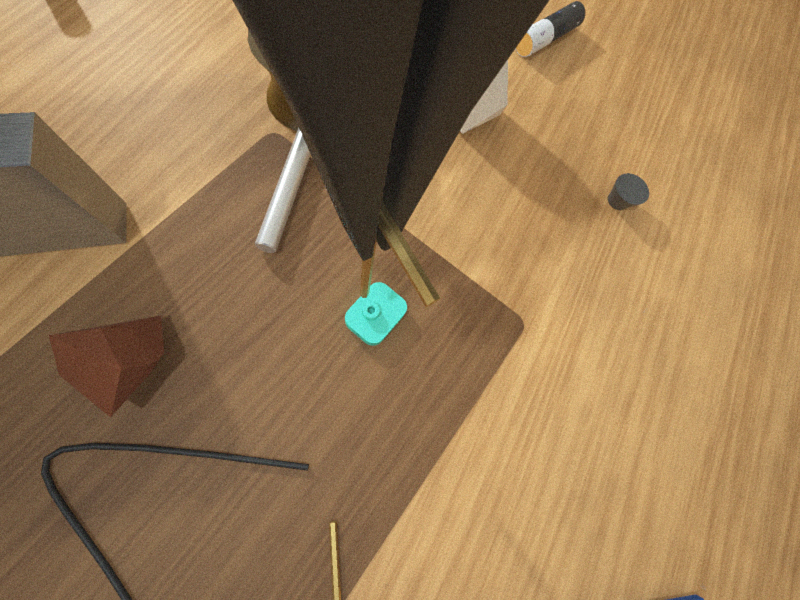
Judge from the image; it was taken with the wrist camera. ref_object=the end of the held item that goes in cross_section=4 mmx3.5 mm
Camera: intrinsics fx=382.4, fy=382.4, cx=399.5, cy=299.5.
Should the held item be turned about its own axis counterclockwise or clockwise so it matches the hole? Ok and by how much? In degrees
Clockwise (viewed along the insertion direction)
Hard to tell from this view: probably between 8° counterclockwise and 42° counterclockwise. I'd look again from closer, or from another side.
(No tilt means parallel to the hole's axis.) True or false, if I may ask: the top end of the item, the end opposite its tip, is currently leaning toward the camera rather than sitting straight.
True
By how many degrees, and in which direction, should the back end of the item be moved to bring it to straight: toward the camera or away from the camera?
2°, away from the camera
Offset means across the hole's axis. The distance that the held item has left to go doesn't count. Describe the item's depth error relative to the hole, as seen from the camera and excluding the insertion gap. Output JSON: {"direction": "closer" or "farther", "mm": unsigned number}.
{"direction": "closer", "mm": 6.4}
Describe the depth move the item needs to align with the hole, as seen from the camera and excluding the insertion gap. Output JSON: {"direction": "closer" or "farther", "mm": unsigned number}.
{"direction": "farther", "mm": 6.4}
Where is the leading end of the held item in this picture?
(364, 294)
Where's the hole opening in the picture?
(371, 309)
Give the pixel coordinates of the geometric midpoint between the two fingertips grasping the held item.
(367, 237)
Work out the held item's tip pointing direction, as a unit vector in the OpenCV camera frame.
[-0.12, 0.26, 0.96]
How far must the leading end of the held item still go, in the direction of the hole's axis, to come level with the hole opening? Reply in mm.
44.4 mm
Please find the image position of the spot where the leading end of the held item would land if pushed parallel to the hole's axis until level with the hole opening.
(360, 319)
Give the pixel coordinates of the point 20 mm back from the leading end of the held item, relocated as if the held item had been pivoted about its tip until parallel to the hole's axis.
(366, 278)
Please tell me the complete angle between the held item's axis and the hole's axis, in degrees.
3°
